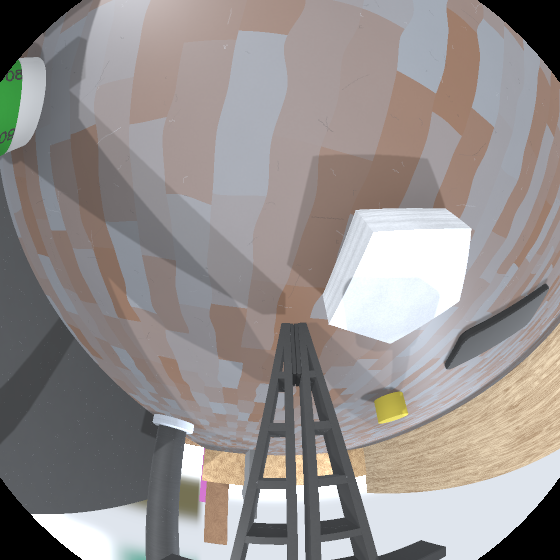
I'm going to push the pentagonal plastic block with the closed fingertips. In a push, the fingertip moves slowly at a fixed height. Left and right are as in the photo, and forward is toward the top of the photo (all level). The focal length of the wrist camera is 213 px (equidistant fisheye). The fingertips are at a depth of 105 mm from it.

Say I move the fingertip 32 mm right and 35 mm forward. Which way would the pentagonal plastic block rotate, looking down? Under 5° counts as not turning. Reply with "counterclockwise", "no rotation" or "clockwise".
clockwise

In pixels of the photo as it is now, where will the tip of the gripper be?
(373, 277)

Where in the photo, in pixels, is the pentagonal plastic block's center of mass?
(402, 280)
